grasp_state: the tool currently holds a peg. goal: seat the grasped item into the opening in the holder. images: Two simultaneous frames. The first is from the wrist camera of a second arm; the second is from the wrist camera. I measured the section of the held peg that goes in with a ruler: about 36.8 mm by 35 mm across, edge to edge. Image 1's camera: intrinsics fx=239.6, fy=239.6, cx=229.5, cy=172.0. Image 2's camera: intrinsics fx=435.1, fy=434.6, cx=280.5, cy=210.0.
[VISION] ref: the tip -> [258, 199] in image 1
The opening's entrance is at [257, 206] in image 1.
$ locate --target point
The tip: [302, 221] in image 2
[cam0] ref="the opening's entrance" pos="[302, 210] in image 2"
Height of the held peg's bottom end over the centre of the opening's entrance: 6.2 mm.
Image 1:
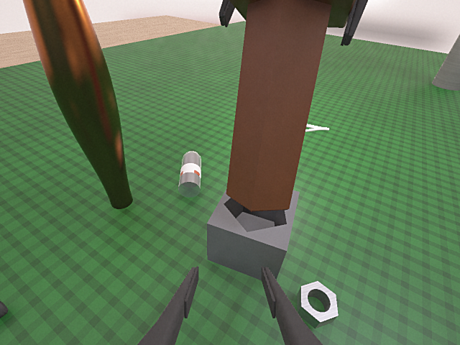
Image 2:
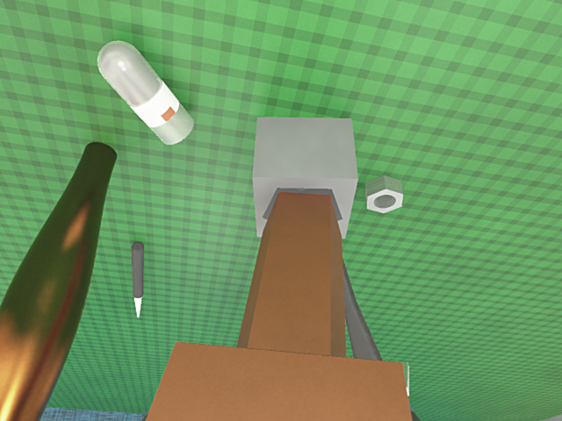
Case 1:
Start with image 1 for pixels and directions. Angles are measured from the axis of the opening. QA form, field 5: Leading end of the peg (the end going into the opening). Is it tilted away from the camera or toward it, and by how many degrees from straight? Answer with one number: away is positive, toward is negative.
-22°
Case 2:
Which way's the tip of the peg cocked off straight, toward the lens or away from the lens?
Toward
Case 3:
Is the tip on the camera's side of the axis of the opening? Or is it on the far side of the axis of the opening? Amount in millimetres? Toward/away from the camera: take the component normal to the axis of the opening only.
0.0 mm
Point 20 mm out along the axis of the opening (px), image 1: [261, 182]
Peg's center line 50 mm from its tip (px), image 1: [272, 112]
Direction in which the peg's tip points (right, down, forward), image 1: [-0.11, 0.94, 0.31]
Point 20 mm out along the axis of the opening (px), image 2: [303, 246]
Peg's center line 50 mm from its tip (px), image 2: [295, 296]
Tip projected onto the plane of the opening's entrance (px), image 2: [302, 210]
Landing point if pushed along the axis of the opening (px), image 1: [257, 206]
